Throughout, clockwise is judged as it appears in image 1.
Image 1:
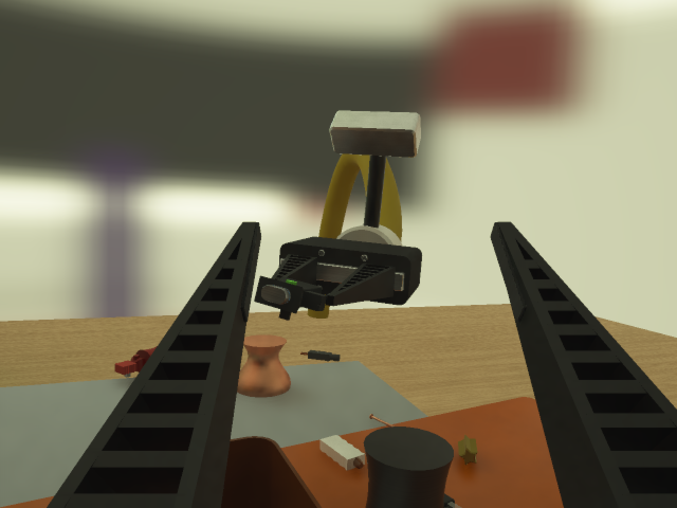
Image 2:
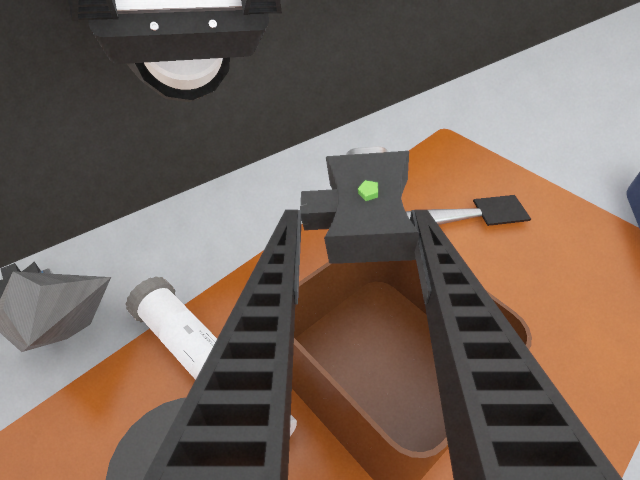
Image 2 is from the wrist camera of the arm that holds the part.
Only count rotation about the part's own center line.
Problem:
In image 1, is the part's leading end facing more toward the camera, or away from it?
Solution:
Toward
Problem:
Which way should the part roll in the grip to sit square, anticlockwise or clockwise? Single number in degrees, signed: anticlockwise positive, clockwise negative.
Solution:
+7
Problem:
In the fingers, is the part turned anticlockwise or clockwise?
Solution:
Clockwise
